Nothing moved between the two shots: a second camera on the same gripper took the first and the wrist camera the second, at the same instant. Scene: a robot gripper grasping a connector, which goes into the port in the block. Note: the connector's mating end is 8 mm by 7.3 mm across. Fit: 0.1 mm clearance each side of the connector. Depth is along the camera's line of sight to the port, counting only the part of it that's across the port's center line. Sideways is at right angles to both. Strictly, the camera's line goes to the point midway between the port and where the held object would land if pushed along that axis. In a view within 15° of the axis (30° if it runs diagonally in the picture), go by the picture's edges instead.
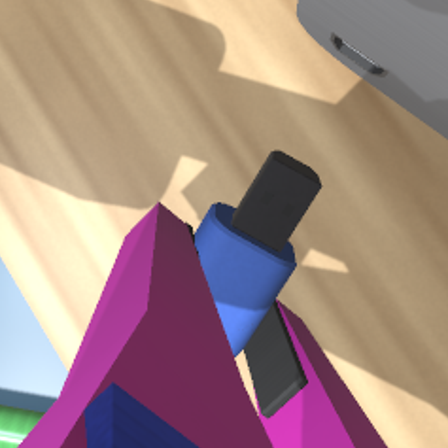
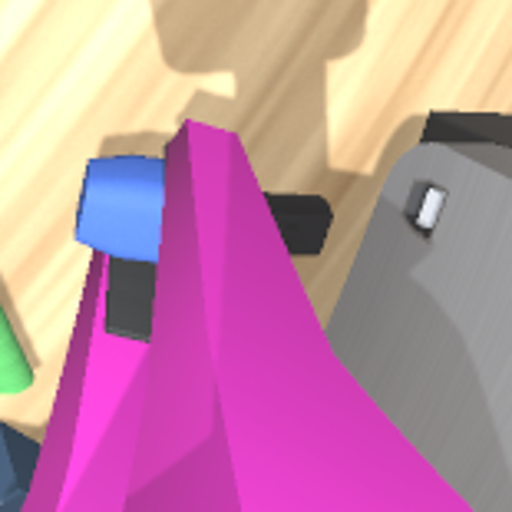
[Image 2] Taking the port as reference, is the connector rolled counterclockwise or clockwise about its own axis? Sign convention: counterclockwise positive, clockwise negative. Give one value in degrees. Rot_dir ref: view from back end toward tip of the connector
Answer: -11

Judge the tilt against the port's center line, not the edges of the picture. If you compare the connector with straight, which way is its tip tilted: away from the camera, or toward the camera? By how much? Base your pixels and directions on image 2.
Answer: Toward the camera, 15 degrees

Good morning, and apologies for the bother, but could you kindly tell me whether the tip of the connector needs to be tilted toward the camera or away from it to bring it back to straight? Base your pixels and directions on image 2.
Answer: Away
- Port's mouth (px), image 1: [357, 57]
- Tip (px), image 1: [296, 164]
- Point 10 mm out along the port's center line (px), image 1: [314, 110]
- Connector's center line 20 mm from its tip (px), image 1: [228, 274]
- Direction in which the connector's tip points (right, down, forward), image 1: [0.46, -0.85, -0.24]
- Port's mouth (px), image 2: [423, 207]
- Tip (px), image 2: [322, 222]
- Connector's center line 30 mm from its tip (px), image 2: [113, 204]
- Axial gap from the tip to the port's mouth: 17.9 mm
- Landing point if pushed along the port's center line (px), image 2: [419, 223]
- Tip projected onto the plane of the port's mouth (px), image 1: [373, 67]

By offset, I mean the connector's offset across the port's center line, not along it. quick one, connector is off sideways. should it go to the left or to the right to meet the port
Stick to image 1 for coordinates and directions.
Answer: to the left

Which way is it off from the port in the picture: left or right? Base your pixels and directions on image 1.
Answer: Right
